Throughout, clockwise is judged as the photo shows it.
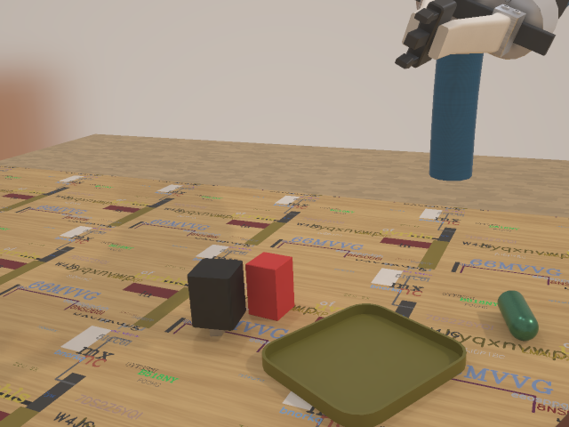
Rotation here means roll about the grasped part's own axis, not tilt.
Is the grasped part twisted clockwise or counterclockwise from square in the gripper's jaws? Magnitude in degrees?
Clockwise, 5 degrees

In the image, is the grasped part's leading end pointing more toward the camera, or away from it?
Toward
